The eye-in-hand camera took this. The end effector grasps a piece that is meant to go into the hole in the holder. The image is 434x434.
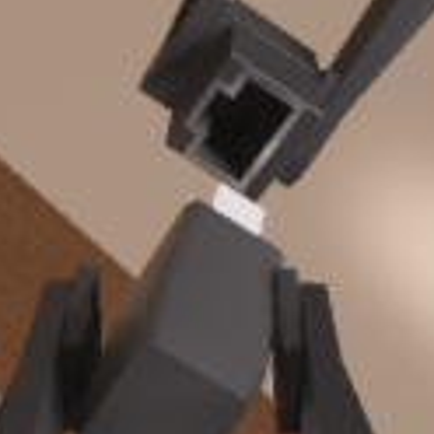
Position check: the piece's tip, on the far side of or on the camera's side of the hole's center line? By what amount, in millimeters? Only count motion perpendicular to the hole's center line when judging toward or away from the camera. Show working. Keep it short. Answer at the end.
Tip at (218, 231), hole at (243, 131)
Gap along the axis ≈ 7.8 mm
Pushed straight in, it lands at (220, 207)
Its miss has a component of 77.4 px away from the camera
Scale that way ≈ 7.15 px/mm
Offset = 77.4 / 7.15 = 10.8 mm
Answer: 10.8 mm to the far side

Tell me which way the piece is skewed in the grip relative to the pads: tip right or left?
Right

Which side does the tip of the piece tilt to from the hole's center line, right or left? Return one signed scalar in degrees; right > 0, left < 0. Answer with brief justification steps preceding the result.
Tip at (218, 231)
30 mm back along its center line: (187, 336)
If it were straight, that would be at (209, 350)
The difference has a component of 23.1 px left
At about 9.38 px/mm, that's 23.1 / 9.38 = 2.5 mm
Its rear end leans asin(2.5 / 30) = 5° that way, so its tip points right
Answer: 5

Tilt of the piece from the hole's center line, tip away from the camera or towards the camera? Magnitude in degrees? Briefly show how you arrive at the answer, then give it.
If it were straight, the piece would be seen about 25° from end-on
It's seen about 23° from end-on
Its rear end leans 25 - 23 = 2° towards the camera, so its tip points away from the camera
Answer: 2 deg away

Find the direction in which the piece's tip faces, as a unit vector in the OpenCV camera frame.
[0.12, -0.46, 0.88]

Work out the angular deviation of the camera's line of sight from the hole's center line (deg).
20
